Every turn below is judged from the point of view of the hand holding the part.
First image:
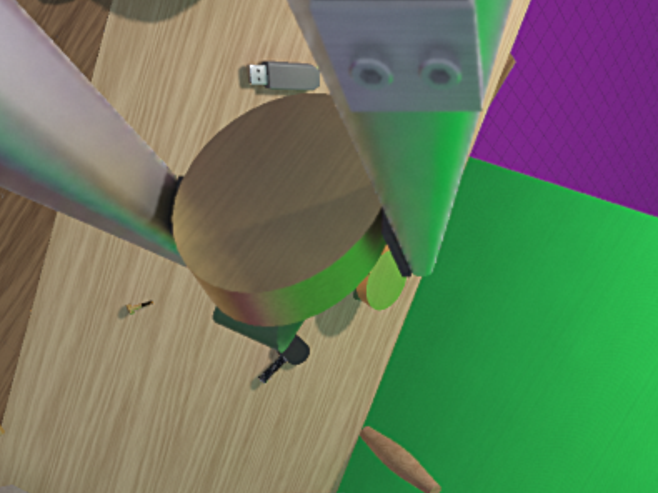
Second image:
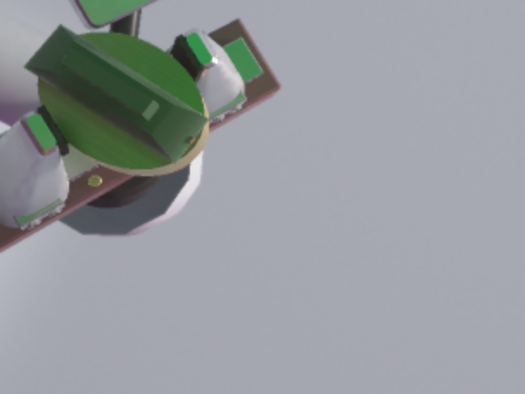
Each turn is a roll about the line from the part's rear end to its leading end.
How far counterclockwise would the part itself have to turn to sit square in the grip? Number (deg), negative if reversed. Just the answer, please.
23

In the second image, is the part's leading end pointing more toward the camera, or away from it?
Toward
